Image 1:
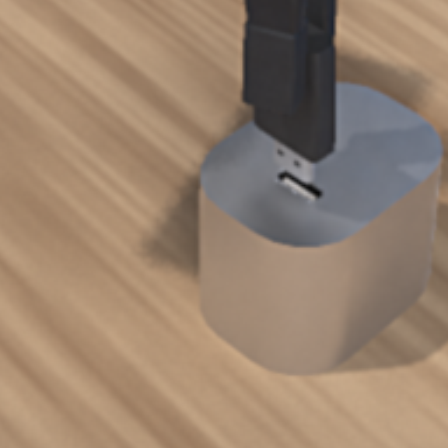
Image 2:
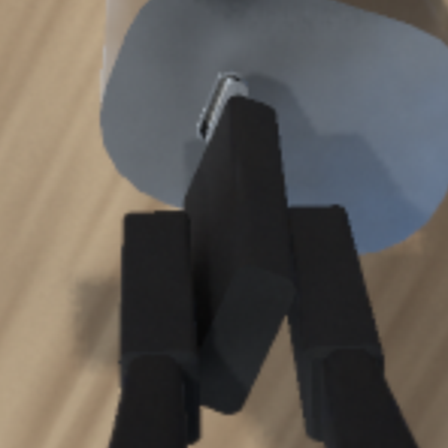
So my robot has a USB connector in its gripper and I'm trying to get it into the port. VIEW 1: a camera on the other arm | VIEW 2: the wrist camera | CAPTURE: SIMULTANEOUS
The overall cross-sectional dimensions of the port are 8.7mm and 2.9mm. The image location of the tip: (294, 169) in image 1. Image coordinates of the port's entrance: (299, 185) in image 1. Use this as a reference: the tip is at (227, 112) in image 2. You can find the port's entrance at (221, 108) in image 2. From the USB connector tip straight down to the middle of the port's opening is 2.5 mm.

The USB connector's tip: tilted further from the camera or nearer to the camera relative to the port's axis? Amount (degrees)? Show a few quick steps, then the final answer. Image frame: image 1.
If it were straight, the USB connector would be seen about 49° from end-on
It's seen about 46° from end-on
Its rear end leans 49 - 46 = 3° nearer to the camera, so its tip points further from the camera
So: 3 deg further
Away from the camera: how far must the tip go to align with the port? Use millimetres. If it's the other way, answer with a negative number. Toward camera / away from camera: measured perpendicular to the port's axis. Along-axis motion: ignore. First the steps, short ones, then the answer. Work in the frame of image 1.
Image 1: tip at (294, 169), port at (299, 185)
Image 2: tip at (227, 112), port at (221, 108)
Let g be the gap along the axis, d the offset away from image 1's camera, and s the offset to the right in image 1
s ≈ -1.0 mm
In image 1 it looks 2.4 mm out along the axis: 0.74 g + 0.67 d = 2.4
In image 2 it looks 0.6 mm across the axis (right is positive): 0.97 d + 0.26 s = 0.6
Solving: g = 2.4 mm, d = 0.9 mm
So: -0.9
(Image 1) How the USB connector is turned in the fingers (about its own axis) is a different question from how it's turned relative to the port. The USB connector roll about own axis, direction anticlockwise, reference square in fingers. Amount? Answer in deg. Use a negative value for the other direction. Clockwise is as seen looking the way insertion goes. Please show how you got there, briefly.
Across its tip, its midline runs from (276, 157) to (312, 181)
Square in the fingers, that would run from (270, 163) to (317, 175)
So it's rolled about 24° clockwise
So: -24
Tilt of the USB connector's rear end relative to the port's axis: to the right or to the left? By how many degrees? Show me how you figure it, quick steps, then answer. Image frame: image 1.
Tip at (294, 169)
10 mm back along its center line: (294, 123)
If it were straight, that would be at (296, 121)
The difference has a component of 2.3 px to the left
At about 6.26 px/mm, that's 2.3 / 6.26 = 0.4 mm
Its rear end leans asin(0.4 / 10) = 2° that way, so its tip points to the right
So: 2 deg left
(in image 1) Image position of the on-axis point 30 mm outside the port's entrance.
(307, 37)
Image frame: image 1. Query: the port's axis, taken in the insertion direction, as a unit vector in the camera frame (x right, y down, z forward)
[-0.03, 0.86, 0.51]
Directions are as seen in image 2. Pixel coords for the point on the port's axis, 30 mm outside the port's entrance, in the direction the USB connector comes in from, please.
(248, 342)
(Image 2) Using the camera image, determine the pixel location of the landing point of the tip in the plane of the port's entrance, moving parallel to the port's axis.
(225, 98)
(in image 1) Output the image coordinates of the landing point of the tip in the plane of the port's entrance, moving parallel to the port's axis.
(293, 181)
